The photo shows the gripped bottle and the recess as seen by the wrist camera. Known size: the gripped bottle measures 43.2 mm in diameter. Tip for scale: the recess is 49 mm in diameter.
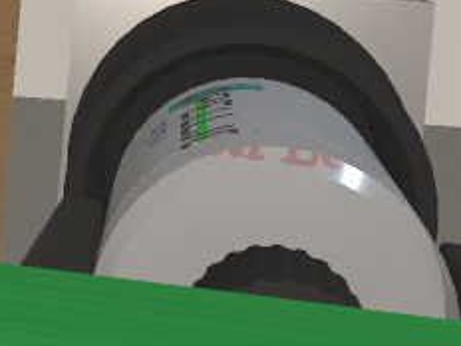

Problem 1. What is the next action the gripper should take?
It's lined up and straight, so guide it straight in.
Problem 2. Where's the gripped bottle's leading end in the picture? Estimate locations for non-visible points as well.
(247,211)
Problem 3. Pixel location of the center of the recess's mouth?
(247,210)
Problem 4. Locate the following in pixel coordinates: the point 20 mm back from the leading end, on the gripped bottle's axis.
(255,251)
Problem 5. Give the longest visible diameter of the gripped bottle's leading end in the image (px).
252
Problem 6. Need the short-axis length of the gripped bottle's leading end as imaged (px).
242
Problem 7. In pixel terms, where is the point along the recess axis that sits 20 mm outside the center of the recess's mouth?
(255,248)
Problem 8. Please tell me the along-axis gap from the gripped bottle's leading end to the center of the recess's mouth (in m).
0.0002
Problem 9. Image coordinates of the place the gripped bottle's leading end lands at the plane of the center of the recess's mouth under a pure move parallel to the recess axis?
(247,211)
